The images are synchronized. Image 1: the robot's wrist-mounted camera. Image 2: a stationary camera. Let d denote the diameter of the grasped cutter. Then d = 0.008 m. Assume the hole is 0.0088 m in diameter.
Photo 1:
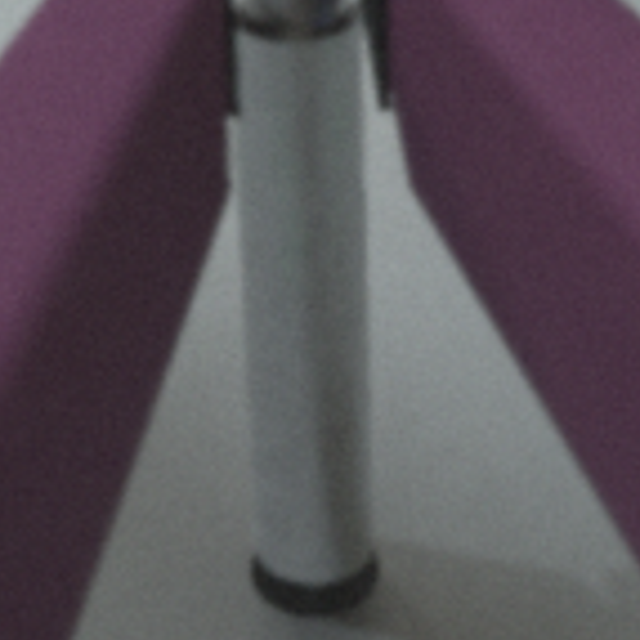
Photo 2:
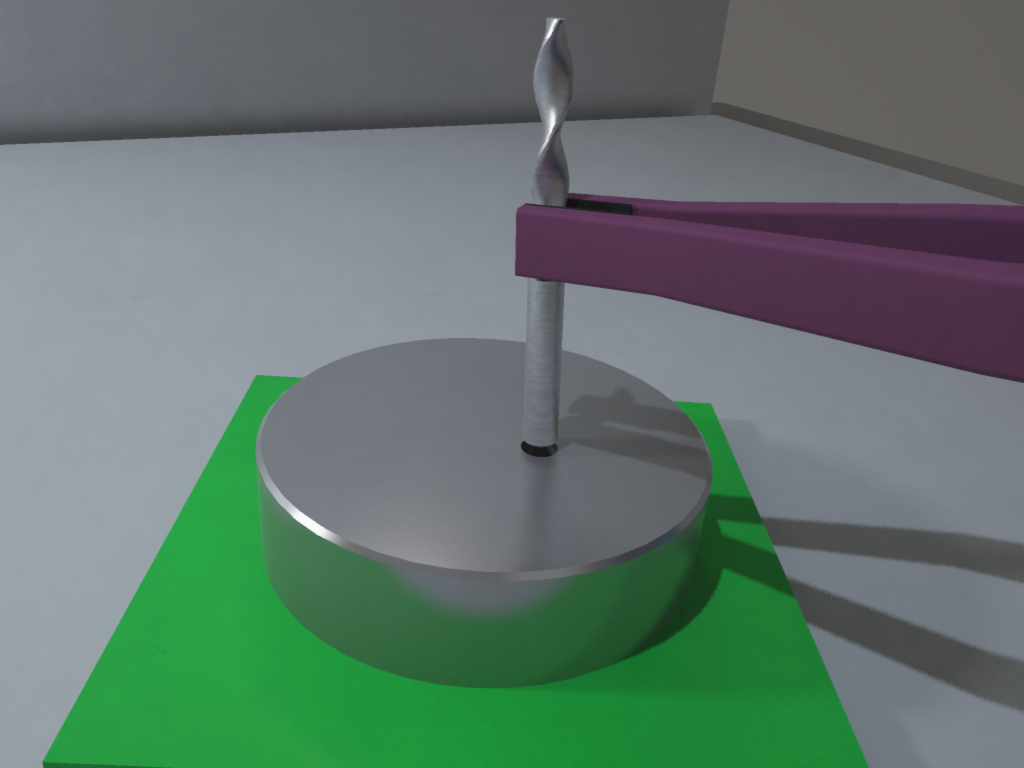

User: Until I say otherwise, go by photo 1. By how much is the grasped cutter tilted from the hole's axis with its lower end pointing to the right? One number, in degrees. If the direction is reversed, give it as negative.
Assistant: -1
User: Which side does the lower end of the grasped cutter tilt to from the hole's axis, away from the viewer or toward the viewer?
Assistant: Toward
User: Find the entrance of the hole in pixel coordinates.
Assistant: (314, 568)
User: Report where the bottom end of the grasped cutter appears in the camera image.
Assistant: (314, 550)
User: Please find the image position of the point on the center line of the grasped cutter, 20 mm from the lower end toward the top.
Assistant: (305, 297)
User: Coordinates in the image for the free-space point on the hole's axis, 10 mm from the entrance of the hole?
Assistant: (307, 453)
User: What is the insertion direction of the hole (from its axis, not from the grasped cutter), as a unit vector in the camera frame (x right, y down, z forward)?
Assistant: [0.08, 0.91, 0.41]
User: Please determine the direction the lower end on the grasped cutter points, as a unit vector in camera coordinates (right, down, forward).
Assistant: [0.06, 0.94, 0.35]
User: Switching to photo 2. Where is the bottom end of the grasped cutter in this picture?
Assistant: (540, 441)
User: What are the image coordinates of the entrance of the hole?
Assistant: (539, 447)
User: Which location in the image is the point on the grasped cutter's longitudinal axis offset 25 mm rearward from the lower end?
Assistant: (544, 341)
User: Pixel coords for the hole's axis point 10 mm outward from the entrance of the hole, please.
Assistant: (543, 409)
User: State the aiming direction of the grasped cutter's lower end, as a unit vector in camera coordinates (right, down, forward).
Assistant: [-0.02, 0.91, 0.42]
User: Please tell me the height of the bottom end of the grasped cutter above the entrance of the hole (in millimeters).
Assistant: 1.7 mm
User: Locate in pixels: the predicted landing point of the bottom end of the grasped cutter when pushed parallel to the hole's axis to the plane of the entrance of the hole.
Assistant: (539, 447)
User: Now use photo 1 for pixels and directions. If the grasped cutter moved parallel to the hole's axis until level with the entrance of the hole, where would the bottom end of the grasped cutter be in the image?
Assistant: (315, 569)
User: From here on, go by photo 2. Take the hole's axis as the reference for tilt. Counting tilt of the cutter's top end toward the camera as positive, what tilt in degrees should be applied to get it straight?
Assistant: 2°
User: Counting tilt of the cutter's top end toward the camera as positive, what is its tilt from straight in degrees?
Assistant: -2°
